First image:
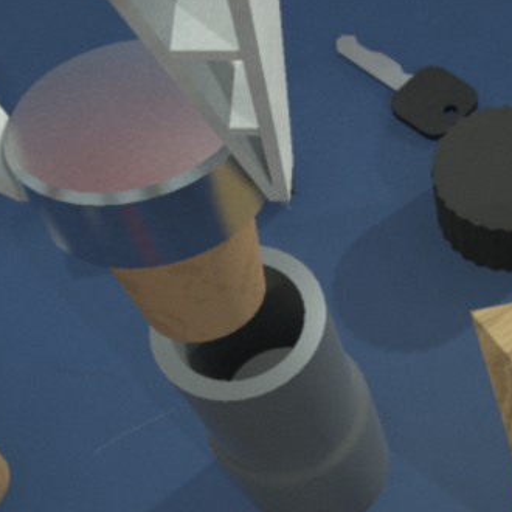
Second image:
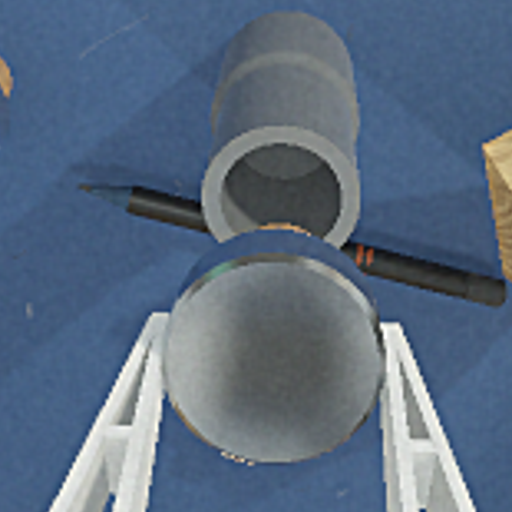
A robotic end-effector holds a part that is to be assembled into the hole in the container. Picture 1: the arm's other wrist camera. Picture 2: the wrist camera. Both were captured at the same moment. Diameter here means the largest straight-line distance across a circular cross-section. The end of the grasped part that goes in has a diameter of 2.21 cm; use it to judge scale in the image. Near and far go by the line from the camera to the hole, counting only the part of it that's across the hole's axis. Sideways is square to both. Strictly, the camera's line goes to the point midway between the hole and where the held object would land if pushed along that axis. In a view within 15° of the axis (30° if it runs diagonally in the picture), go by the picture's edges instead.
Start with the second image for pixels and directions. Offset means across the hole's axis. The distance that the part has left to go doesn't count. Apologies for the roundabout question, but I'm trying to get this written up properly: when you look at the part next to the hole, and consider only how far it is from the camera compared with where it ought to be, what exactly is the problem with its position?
It's too far from the camera

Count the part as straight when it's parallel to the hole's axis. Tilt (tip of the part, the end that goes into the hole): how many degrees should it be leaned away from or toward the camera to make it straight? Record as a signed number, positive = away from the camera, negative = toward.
-11°

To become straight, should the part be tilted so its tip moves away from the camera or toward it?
It should be tilted so its tip moves toward the camera.
